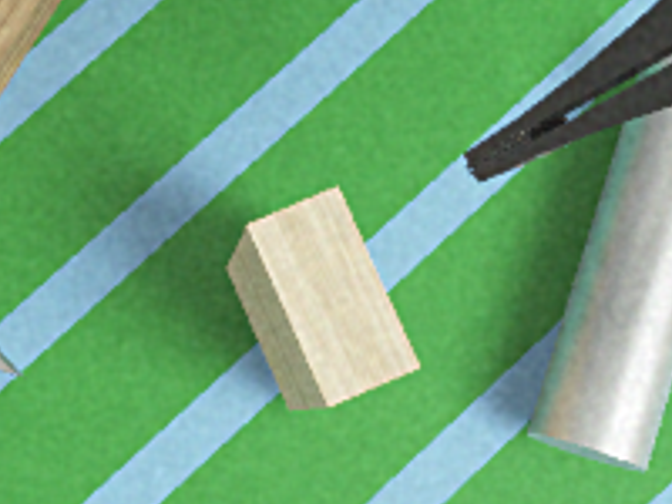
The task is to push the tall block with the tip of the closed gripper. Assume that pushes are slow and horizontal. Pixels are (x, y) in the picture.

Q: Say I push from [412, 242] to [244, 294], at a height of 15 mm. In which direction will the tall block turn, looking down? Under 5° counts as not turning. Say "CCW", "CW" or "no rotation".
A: CCW

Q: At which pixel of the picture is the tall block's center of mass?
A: [310, 311]

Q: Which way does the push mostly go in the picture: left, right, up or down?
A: left
